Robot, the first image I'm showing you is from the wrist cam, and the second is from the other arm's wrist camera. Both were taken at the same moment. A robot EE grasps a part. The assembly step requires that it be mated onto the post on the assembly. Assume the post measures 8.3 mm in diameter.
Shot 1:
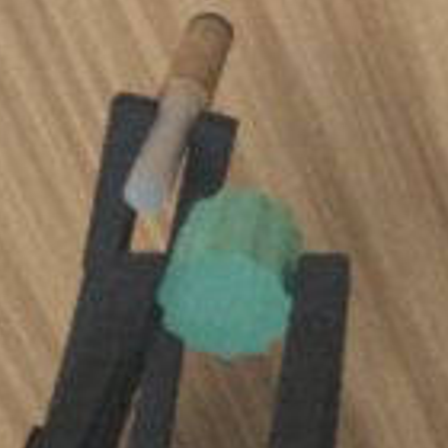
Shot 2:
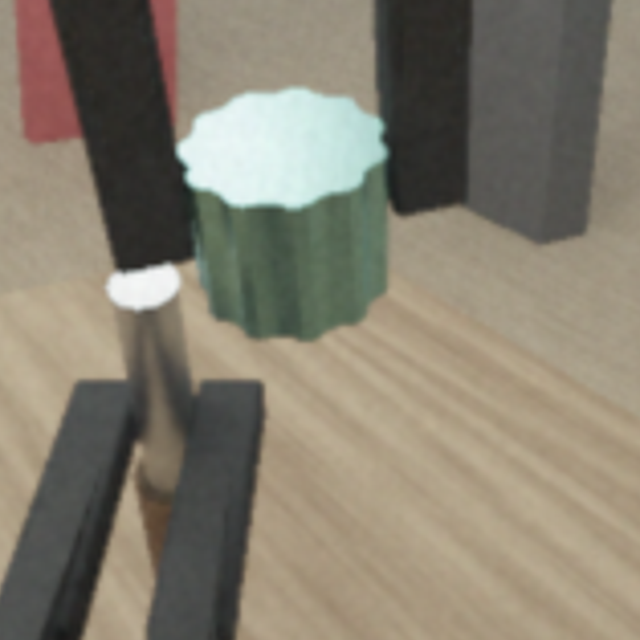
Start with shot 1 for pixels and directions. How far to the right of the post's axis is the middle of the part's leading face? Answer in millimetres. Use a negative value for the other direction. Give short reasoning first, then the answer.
Leading end at (242, 239), post at (147, 194)
Gap along the axis ≈ 3.5 mm
Pushed straight on, it lands at (245, 227)
Its miss has a component of 103.6 px to the right
Scale that way ≈ 5.45 px/mm
Offset = 103.6 / 5.45 = 19.0 mm
=> +19.0

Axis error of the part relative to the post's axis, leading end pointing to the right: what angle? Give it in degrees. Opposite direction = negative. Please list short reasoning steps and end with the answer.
Leading end at (242, 239)
10 mm back along its center line: (234, 273)
If it were straight, that would be at (235, 274)
The difference has a component of 1.3 px to the left
At about 5.75 px/mm, that's 1.3 / 5.75 = 0.2 mm
Its rear end leans asin(0.2 / 10) = 1° that way, so its leading end points to the right
=> +1

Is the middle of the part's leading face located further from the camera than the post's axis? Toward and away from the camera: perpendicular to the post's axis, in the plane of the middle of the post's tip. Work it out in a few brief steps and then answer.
Shot 1: leading end at (242, 239), post at (147, 194)
Shot 2: leading end at (295, 276), post at (143, 283)
Let g be the gap along the axis, d the offset away from shot 1's camera, and s the offset to the right in shot 1
s ≈ 19.0 mm
In shot 1 it looks 1.9 mm out along the axis: 0.6 g + 0.8 d - 0.07 s = 1.9
In shot 2 it looks -2.5 mm out along the axis: 0.76 g - 0.62 d - 0.22 s = -2.5
Solving: g = 3.4 mm, d = 1.5 mm
=> Yes
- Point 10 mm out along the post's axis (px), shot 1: (134, 227)
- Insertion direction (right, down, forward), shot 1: [-0.01, -0.47, 0.88]
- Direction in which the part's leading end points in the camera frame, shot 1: [0.01, -0.45, 0.89]
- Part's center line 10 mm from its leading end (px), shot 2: (289, 209)
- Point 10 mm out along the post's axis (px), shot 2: (132, 219)
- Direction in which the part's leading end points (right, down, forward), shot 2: [0.02, 0.81, 0.58]
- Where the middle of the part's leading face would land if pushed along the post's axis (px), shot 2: (297, 298)
